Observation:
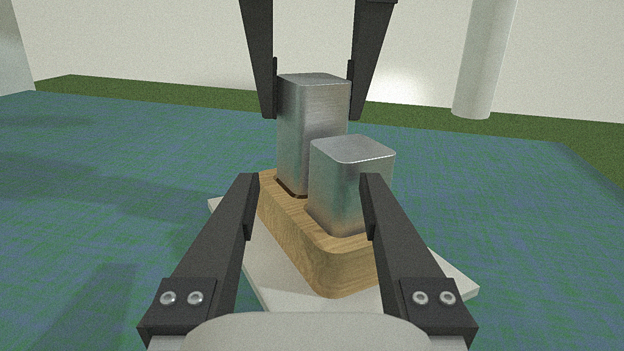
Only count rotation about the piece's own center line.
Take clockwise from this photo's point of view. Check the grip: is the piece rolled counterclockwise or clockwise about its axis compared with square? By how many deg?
counterclockwise, 24 degrees
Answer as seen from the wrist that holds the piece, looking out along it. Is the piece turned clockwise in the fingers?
no
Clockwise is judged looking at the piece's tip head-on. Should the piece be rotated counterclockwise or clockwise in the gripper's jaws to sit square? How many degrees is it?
counterclockwise, 24 degrees
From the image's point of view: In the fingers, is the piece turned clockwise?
no
